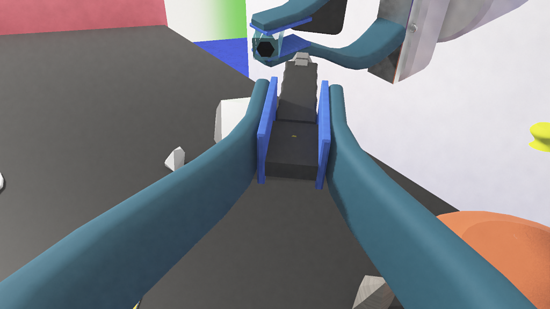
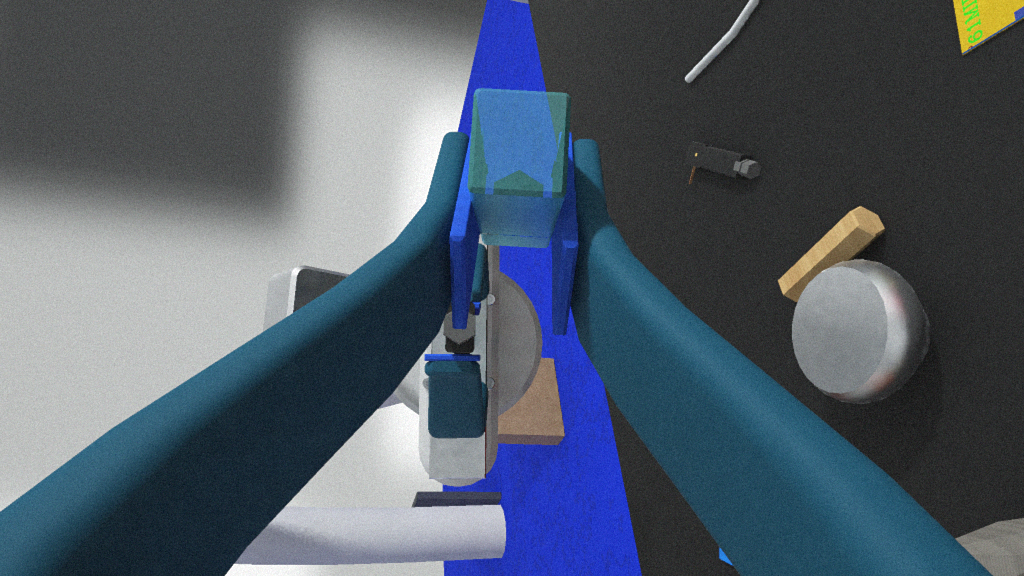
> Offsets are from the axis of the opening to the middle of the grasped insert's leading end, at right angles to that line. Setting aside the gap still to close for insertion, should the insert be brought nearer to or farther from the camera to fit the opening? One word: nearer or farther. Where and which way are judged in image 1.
farther
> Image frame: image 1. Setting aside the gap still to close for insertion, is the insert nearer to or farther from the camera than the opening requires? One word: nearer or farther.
nearer
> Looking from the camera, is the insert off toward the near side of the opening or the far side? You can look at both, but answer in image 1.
Near side
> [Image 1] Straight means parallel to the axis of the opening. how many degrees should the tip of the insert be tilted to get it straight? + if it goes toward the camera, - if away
+4°
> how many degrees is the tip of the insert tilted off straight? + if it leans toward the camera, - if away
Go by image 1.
-4°
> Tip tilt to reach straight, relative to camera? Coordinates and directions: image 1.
4° toward the camera.
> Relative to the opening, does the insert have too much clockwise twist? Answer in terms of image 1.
Yes.
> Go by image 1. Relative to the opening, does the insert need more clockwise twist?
No.
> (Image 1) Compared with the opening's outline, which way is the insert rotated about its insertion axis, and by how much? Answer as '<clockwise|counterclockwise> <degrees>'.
clockwise 3
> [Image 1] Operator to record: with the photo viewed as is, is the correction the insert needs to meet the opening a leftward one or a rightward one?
Leftward
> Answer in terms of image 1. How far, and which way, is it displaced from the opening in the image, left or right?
14.4 mm right
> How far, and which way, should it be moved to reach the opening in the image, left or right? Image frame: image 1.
14.4 mm left
